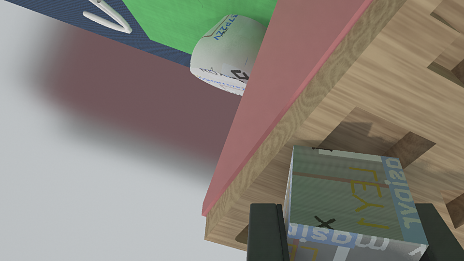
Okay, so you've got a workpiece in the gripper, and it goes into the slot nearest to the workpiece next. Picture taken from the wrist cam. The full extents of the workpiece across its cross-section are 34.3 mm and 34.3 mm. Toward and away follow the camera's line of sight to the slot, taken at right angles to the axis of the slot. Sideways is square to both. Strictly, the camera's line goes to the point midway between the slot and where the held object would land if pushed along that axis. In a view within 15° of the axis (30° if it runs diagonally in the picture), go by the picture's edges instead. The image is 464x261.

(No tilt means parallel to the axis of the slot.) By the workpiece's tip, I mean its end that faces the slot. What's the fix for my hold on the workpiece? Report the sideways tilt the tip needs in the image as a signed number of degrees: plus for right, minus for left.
-6°

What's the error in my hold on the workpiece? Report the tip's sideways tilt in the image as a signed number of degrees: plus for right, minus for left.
6°

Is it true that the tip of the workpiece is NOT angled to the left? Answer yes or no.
yes

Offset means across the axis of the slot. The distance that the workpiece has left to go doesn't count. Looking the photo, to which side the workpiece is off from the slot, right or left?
Left

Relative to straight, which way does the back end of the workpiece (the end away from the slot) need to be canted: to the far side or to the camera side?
Far side

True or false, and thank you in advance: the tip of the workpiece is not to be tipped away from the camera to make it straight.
True

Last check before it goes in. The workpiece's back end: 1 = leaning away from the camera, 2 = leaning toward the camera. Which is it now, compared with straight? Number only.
2

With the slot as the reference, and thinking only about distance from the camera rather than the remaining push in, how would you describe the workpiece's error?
Further from the camera than the target

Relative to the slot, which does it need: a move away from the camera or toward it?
toward

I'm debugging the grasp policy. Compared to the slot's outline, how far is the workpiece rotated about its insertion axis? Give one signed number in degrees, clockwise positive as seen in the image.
-26°

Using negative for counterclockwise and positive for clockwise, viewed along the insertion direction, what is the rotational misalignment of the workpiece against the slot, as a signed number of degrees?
-26°
